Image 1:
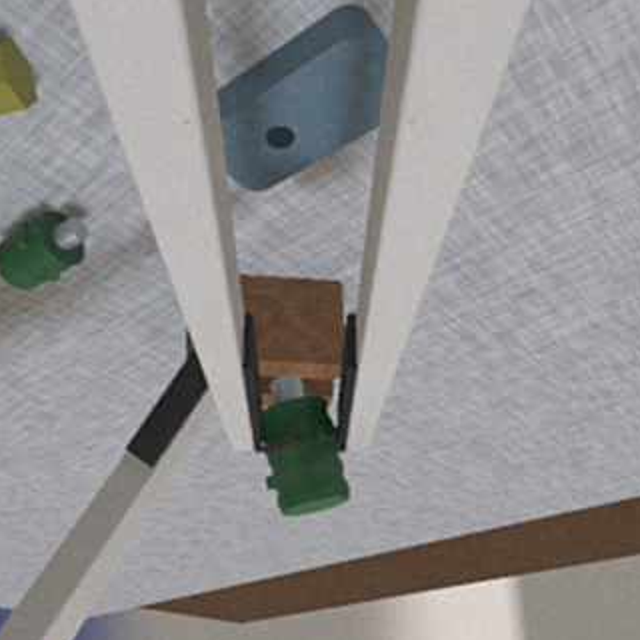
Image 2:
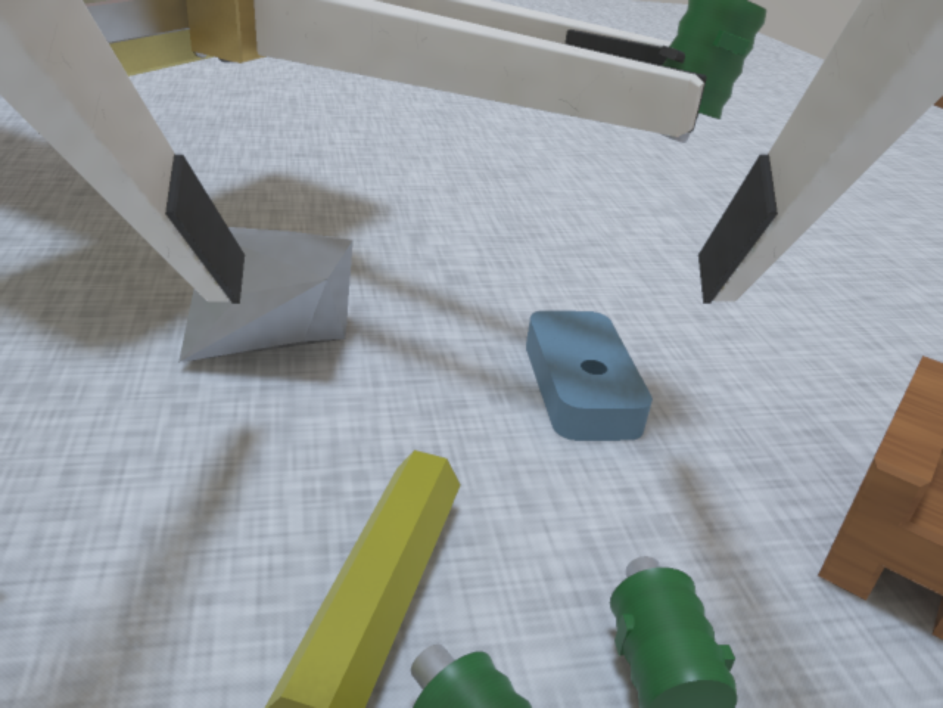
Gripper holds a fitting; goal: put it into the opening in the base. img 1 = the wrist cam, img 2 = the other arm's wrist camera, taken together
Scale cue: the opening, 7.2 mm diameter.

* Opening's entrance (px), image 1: (280, 137)
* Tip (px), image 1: (285, 380)
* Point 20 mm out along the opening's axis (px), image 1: (281, 204)
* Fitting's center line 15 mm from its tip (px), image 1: (300, 444)
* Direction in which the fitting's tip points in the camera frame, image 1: [-0.23, -0.96, 0.18]
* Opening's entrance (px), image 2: (594, 367)
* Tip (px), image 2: (671, 137)
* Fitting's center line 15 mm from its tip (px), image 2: (701, 68)
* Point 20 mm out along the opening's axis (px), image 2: (608, 300)
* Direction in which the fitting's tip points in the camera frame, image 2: [-0.31, 0.86, 0.41]
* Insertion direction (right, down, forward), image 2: [-0.09, 0.84, 0.54]
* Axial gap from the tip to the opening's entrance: 63 mm
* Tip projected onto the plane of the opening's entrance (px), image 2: (616, 374)
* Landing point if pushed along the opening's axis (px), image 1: (281, 157)
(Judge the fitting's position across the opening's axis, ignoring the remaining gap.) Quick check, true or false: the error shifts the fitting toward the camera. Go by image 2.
True
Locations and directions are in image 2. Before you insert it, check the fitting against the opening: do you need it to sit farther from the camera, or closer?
Farther
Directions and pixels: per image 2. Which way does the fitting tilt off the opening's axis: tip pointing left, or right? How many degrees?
Left, 11°
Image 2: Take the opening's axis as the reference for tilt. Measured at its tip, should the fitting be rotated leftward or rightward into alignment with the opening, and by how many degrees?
Rightward, 11°
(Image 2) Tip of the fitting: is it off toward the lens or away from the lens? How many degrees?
Toward the lens, 10°
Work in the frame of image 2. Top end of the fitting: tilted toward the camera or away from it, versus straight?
Away
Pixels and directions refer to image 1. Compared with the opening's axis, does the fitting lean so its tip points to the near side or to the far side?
Near side
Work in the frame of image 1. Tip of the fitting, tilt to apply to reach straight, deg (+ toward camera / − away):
-8°
